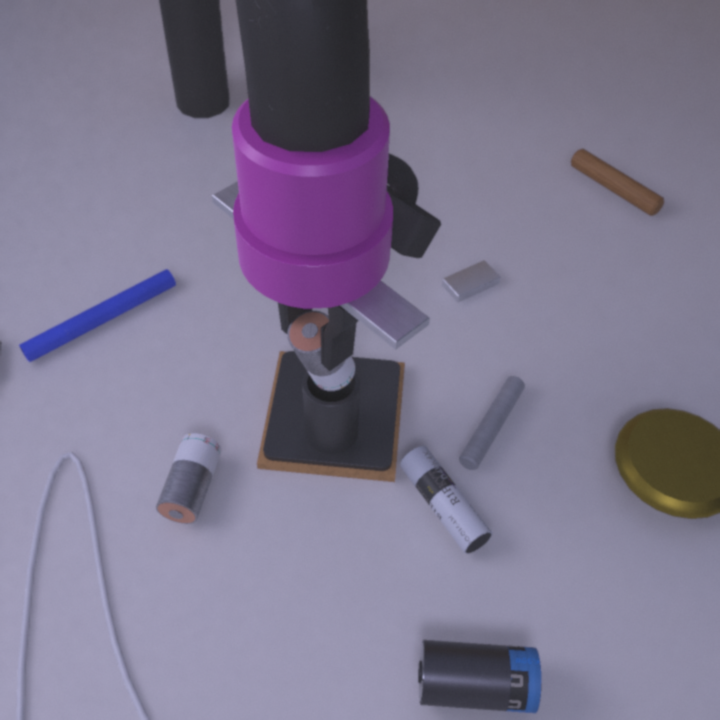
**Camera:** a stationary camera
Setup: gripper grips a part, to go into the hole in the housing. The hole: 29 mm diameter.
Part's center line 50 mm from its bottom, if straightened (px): (333, 314)
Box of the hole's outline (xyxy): [307, 363, 355, 402]
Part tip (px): (333, 370)
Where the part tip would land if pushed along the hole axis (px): (333, 383)
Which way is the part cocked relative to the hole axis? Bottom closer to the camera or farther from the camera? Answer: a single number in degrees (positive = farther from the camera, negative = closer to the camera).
+11.5
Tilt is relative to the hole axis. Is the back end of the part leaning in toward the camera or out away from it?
toward
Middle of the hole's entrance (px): (331, 382)
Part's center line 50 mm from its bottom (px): (310, 331)
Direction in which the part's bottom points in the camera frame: [0.22, 0.43, 0.88]
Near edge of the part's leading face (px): (334, 390)
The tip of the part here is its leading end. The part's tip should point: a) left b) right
a
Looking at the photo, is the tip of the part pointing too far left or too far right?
It's pointing too far right.
